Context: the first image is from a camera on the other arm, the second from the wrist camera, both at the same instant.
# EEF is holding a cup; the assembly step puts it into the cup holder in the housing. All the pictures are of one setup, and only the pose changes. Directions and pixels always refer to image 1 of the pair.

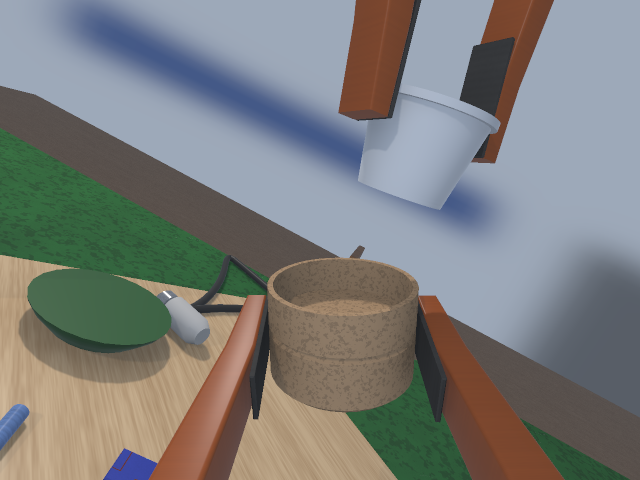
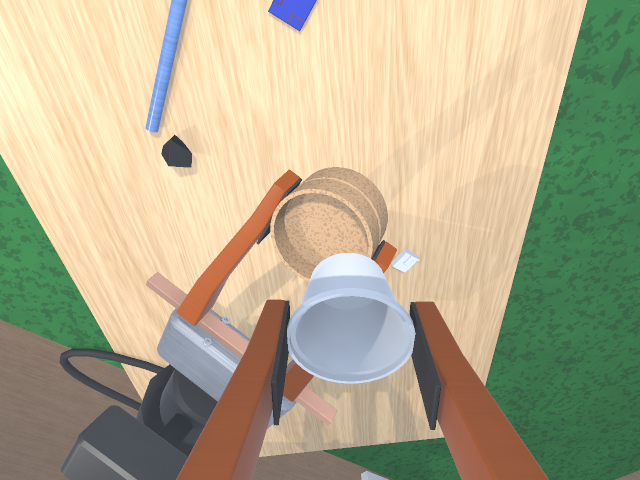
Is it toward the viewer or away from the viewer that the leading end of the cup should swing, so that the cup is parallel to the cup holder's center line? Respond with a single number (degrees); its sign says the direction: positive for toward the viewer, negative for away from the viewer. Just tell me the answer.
-6.8

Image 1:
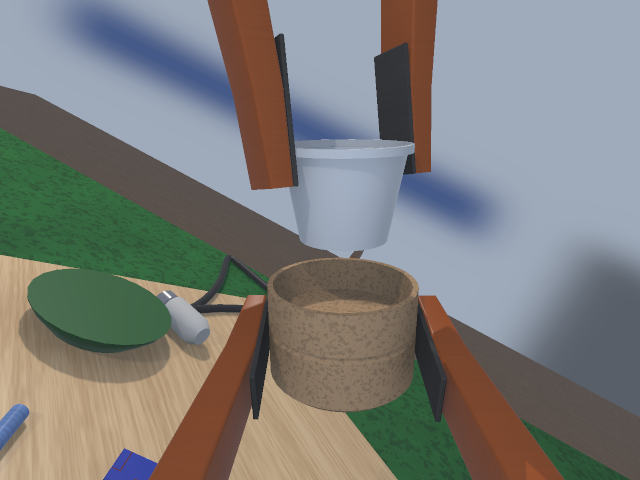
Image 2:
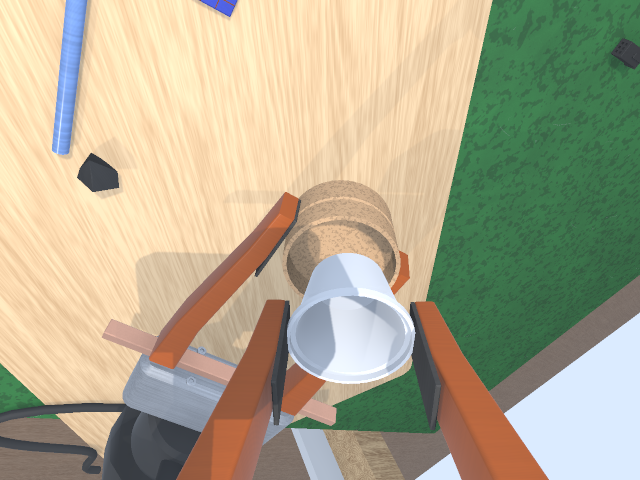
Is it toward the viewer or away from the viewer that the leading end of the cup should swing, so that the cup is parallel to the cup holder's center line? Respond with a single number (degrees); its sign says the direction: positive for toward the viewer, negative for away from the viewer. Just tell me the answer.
-0.3
